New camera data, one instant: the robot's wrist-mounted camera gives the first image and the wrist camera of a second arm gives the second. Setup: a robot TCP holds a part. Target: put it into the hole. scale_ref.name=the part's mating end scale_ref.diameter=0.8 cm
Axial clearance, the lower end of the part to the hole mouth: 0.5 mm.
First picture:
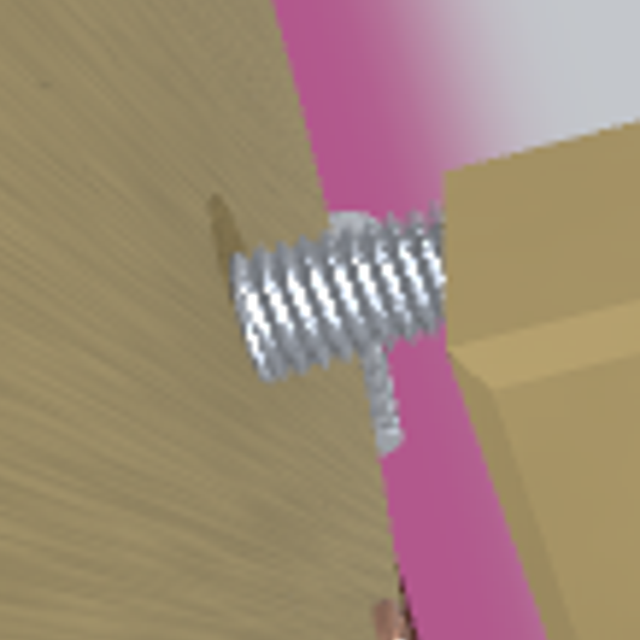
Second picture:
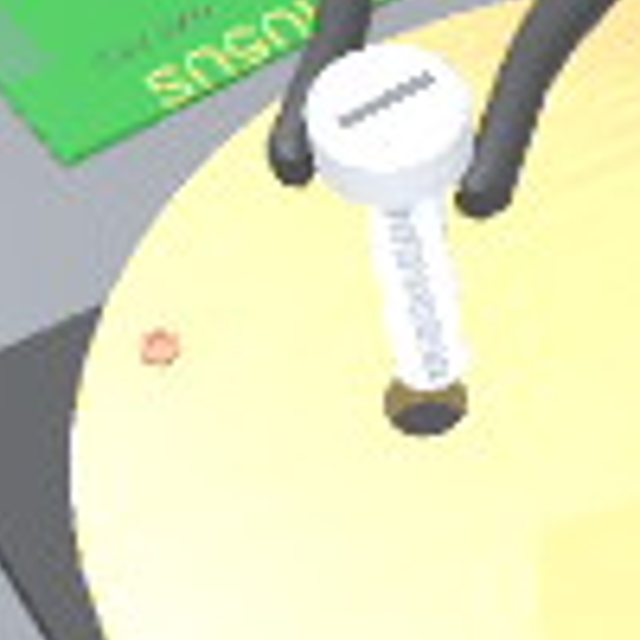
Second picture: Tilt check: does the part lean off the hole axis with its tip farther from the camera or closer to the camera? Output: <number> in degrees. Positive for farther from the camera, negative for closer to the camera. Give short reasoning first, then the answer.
If it were straight, the part would be seen about 38° from end-on
It's seen about 37° from end-on
Its rear end leans 38 - 37 = 1° closer to the camera, so its tip points farther from the camera
Answer: 1

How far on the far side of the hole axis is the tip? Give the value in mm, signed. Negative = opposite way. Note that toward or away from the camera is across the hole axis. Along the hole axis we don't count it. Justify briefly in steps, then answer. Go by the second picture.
The second picture: tip at (428, 362), hole at (425, 402)
The first picture: tip at (247, 319), hole at (235, 267)
Let g be the gap along the axis, d the offset away from the second picture's camera, and s the offset to the right in the second picture
s ≈ 0.7 mm
In the second picture it looks 4.2 mm out along the axis: 0.61 g + 0.8 d = 4.2
In the first picture it looks -0.2 mm out along the axis: 0.98 g - 0.13 d - 0.14 s = -0.2
Solving: g = 0.5 mm, d = 4.8 mm
Answer: 4.8

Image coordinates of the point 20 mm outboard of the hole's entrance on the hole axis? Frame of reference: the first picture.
(563, 173)

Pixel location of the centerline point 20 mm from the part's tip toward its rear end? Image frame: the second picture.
(408, 241)

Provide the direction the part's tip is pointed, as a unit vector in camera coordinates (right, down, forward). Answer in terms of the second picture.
[0.02, 0.52, 0.85]

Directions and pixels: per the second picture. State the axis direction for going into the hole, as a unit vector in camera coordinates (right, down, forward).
[-0.02, 0.54, 0.84]

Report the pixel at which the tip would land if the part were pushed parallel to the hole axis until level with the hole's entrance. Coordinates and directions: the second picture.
(429, 365)

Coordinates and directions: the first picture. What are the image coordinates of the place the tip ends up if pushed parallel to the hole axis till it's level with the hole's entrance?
(238, 322)
